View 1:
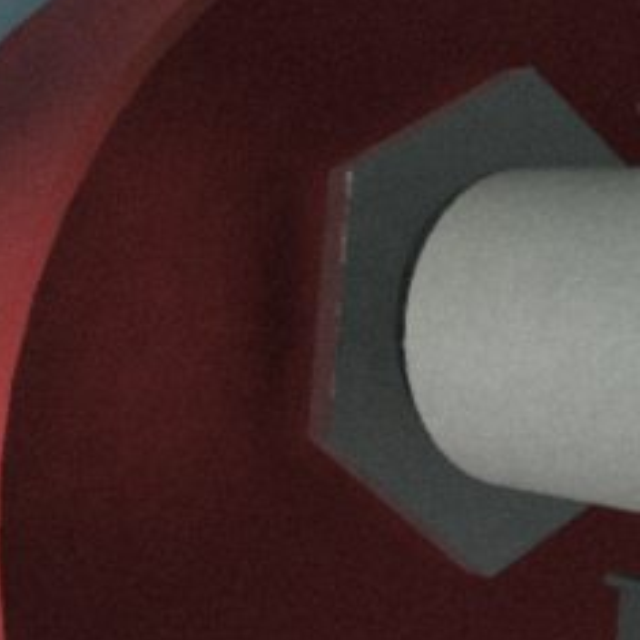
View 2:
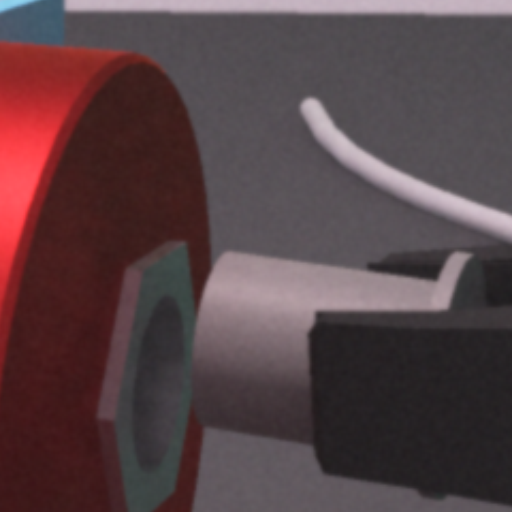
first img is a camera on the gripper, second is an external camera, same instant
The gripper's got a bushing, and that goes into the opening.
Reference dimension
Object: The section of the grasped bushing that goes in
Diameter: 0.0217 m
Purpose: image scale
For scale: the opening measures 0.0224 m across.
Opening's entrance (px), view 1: (511, 321)
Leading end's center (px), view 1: (522, 327)
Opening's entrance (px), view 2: (159, 384)
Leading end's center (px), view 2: (217, 339)
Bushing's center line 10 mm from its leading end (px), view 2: (298, 352)
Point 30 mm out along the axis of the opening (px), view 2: (404, 417)
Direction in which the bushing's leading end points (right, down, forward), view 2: [-0.88, -0.11, 0.45]
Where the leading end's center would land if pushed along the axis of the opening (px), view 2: (160, 332)
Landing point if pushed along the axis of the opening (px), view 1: (441, 321)
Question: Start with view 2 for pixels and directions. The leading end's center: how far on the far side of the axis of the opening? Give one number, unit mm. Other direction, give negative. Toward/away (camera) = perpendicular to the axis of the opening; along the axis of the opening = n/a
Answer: -2
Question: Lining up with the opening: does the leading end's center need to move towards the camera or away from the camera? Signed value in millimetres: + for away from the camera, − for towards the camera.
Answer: 2
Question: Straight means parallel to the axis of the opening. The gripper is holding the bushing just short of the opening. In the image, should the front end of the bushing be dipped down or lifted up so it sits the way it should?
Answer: down
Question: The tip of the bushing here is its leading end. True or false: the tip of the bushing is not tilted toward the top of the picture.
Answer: False
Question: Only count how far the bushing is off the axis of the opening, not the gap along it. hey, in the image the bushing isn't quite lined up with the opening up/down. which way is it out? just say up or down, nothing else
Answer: up
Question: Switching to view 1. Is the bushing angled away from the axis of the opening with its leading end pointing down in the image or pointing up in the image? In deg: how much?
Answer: Up, 1°
